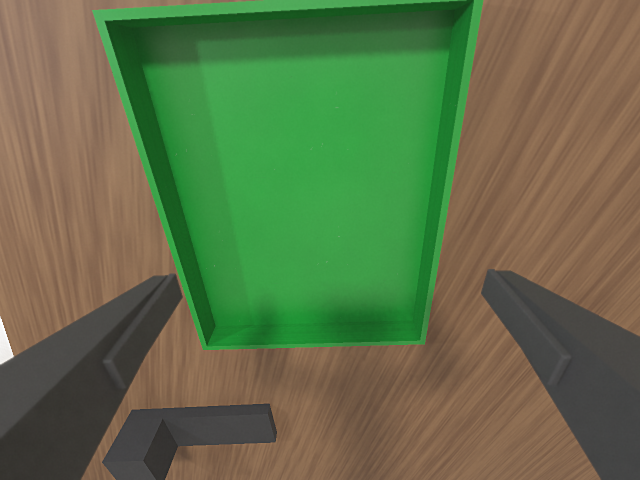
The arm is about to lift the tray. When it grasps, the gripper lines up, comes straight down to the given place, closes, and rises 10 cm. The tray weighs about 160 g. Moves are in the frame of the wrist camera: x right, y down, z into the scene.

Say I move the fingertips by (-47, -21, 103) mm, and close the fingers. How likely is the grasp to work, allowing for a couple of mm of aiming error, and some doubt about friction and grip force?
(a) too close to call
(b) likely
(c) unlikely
a

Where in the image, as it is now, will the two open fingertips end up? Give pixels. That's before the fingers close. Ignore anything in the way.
(180, 232) and (333, 230)

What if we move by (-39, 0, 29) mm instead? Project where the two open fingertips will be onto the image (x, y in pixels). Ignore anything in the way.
(123, 275) and (360, 272)

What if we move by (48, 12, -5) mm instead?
(314, 321) and (634, 317)

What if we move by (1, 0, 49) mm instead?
(226, 270) and (433, 268)

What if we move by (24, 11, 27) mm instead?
(261, 299) and (503, 296)
